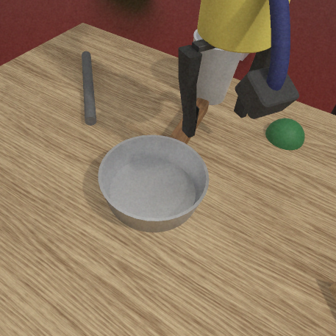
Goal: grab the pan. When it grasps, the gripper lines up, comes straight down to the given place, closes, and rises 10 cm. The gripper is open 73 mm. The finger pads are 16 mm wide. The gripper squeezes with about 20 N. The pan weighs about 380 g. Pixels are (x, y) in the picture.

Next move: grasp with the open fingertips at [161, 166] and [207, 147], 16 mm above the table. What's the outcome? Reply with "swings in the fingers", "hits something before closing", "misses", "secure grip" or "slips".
swings in the fingers
